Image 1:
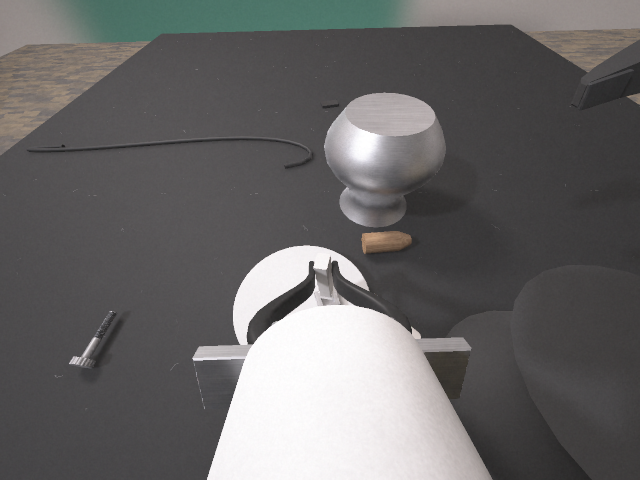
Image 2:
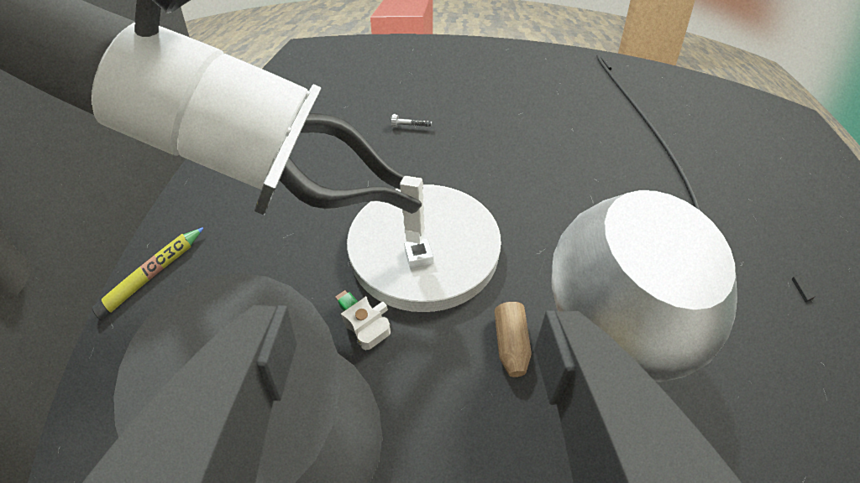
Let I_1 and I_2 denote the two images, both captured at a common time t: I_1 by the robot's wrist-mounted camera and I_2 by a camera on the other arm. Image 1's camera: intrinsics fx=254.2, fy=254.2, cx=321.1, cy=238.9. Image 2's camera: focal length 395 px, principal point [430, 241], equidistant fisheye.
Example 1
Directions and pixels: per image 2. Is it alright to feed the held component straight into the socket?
No. Swing the held component's rear end 4 degrees closer to the camera, pivoting on its bottom. Roll it 31 degrees counterclockwise, as seen from its rear end. Move the held component 1.8 mm right. Then slide it straight in.

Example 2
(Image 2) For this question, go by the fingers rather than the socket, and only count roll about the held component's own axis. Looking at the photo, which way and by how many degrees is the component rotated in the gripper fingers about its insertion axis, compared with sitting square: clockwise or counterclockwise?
clockwise, 15°

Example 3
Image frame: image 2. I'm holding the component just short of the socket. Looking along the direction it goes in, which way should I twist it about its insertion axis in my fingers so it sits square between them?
Counterclockwise
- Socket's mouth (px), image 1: [327, 298]
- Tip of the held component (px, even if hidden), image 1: [327, 293]
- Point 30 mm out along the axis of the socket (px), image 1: [326, 279]
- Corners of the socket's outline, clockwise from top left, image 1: [319, 294], [330, 290], [335, 301], [323, 305]
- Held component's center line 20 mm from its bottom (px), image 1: [325, 281]
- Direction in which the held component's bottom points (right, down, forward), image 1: [0.09, 0.59, 0.80]
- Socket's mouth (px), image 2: [418, 249]
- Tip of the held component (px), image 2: [415, 238]
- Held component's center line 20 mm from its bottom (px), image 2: [413, 215]
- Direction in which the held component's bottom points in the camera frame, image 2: [0.03, 0.70, 0.71]
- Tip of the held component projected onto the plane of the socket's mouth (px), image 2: [416, 249]
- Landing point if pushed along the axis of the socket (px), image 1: [327, 300]

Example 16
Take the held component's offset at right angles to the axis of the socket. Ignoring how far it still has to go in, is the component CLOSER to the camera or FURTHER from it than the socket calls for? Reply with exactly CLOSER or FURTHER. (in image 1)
CLOSER

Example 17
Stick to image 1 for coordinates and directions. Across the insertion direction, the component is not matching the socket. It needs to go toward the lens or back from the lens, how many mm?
Back from the lens, 1.8 mm.

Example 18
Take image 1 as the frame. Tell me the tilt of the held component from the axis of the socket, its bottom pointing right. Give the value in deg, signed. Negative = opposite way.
+4

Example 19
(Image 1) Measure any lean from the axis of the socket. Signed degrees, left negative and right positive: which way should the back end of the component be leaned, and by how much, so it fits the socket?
+4°
